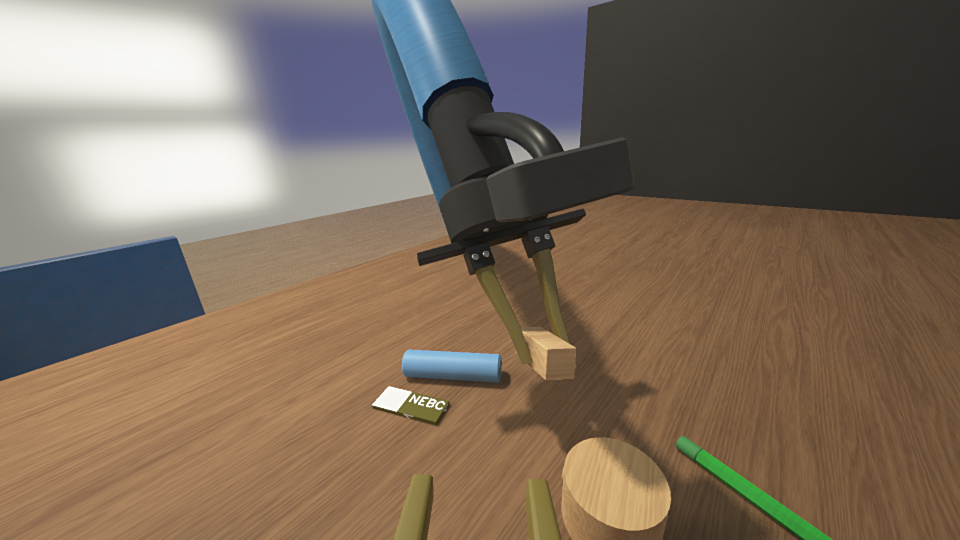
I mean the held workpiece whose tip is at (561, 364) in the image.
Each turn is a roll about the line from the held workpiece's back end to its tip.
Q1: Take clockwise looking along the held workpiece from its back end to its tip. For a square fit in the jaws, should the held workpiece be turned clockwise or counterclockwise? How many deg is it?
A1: 17.1° clockwise

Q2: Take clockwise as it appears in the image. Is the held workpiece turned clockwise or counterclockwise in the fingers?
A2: Clockwise

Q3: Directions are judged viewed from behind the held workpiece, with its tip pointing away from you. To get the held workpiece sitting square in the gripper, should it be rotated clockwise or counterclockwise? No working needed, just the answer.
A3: Clockwise
